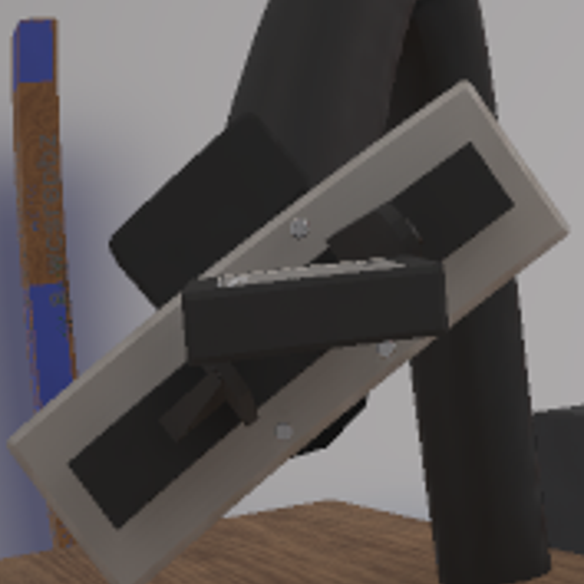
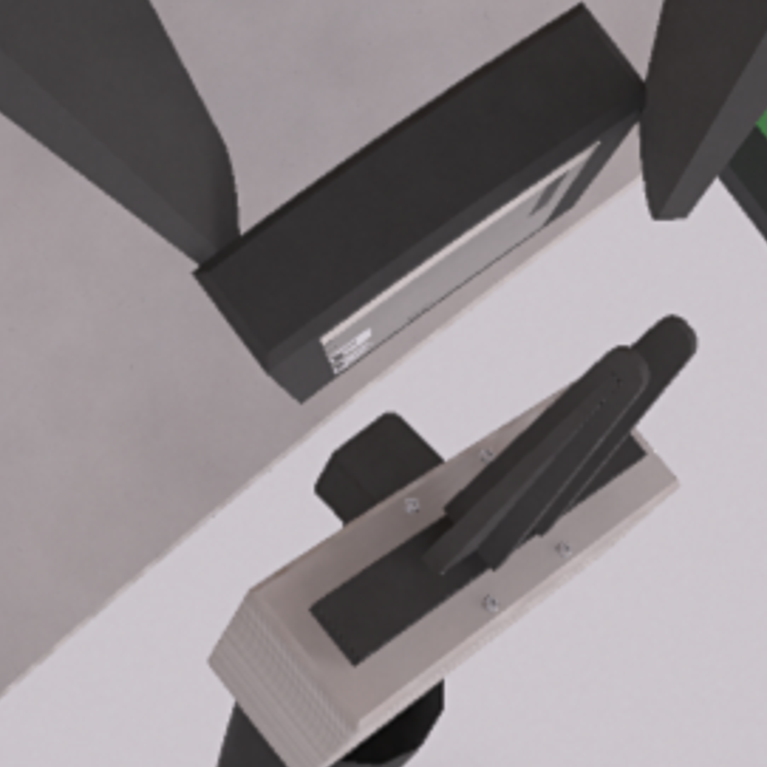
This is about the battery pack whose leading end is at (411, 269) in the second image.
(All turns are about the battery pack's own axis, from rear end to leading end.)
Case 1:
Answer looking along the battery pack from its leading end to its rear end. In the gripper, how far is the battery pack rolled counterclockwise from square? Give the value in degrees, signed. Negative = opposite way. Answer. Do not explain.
-31

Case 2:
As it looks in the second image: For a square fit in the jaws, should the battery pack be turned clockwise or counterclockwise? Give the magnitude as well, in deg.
31 degrees clockwise

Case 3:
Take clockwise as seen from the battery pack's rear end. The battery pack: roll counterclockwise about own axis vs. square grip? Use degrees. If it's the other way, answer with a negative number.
31
